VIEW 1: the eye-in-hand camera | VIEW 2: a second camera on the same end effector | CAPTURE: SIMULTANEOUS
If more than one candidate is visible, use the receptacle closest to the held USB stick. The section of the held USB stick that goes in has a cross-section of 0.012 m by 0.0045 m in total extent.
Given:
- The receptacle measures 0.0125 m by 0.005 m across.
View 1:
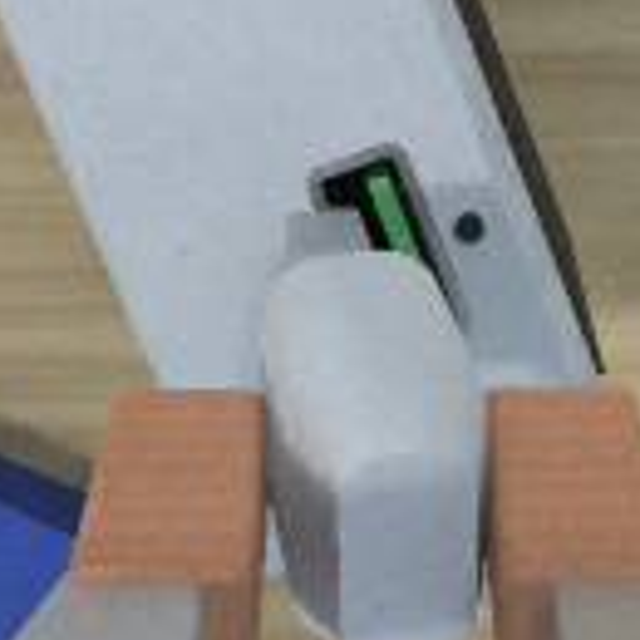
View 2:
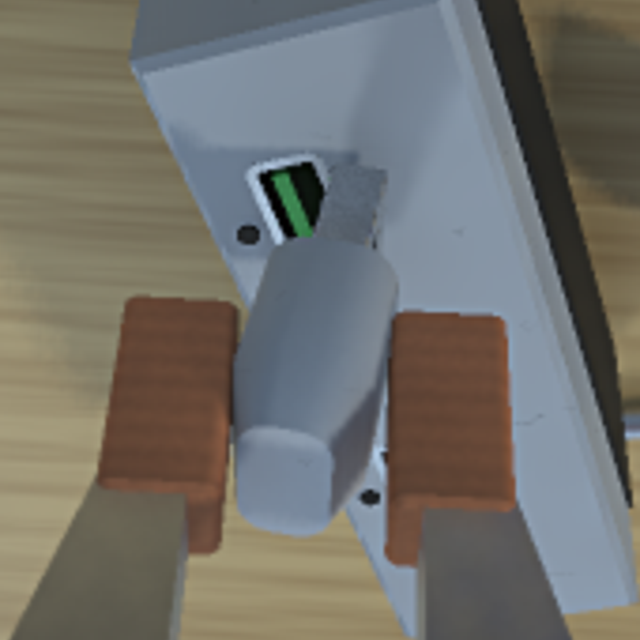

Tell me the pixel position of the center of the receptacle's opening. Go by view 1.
(390, 254)
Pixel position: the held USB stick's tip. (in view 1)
(322, 298)
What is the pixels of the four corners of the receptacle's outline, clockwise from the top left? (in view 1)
(317, 180), (392, 153), (461, 327), (388, 353)
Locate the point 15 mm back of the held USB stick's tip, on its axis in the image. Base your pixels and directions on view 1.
(360, 413)
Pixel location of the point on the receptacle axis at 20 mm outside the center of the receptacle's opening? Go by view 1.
(395, 402)
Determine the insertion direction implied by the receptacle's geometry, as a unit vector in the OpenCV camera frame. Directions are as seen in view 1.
[0.01, -0.23, 0.97]
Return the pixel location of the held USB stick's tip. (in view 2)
(357, 220)
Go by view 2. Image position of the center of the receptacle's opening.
(307, 220)
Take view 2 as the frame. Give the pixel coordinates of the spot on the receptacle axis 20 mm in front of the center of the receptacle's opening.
(296, 392)
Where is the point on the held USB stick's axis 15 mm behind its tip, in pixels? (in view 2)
(323, 343)
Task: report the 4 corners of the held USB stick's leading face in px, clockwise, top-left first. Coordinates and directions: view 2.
(335, 160), (389, 168), (379, 277), (328, 269)
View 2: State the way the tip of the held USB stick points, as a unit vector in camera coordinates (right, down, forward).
[0.20, -0.69, 0.70]
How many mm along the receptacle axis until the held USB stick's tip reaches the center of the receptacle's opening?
1.9 mm
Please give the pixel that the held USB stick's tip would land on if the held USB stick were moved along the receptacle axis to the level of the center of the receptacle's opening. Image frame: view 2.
(358, 205)
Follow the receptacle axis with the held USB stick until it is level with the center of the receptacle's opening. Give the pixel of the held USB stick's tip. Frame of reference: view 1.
(323, 285)
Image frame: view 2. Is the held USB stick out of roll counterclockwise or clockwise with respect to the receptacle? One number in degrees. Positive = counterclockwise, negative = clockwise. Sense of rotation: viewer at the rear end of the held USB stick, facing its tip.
-20
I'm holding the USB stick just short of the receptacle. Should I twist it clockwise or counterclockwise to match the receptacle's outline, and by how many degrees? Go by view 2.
Counterclockwise, 20 degrees.
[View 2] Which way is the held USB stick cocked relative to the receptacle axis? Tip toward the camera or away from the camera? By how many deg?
Away, 1 degree
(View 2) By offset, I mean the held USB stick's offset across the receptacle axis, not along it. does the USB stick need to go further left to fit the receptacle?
yes
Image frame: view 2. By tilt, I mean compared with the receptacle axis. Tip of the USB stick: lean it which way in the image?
Left
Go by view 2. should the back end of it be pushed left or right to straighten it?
right
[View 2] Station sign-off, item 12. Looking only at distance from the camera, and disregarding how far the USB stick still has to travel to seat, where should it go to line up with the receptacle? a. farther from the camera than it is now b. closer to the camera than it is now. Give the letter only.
a
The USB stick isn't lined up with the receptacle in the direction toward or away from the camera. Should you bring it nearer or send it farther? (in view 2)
Farther
